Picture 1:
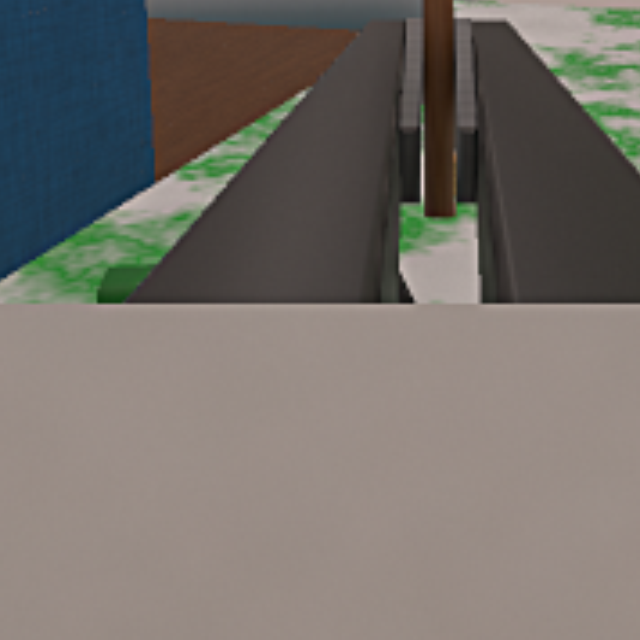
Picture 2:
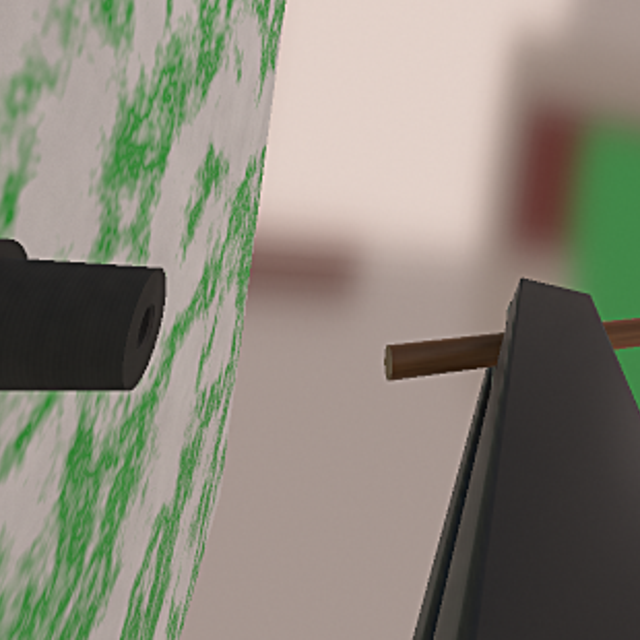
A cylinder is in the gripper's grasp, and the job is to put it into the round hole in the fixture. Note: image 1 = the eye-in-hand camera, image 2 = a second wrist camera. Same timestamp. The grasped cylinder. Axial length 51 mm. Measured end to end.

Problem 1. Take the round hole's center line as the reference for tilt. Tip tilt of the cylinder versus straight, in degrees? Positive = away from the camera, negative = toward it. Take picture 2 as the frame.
-5.7°
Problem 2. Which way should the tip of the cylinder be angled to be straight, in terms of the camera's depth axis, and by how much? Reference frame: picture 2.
Away from the camera, 5.7°
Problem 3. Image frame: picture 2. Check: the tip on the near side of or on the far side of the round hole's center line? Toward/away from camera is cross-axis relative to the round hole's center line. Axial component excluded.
near side
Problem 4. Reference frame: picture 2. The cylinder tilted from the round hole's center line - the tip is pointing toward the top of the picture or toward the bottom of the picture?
down
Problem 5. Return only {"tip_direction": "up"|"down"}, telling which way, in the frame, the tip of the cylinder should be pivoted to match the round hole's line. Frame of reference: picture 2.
{"tip_direction": "up"}
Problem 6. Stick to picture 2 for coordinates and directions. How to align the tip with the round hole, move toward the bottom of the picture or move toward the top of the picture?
up
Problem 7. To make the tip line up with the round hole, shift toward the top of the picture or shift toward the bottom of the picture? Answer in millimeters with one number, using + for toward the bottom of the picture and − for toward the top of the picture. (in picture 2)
-3.2
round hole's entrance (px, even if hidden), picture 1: (442, 383)
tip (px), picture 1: (440, 215)
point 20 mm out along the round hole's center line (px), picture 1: (442, 253)
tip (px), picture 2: (388, 362)
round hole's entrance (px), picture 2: (146, 327)
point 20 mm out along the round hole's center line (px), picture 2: (327, 333)
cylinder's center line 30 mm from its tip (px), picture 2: (590, 338)
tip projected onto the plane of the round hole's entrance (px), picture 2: (131, 357)
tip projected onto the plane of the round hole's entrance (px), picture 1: (440, 401)
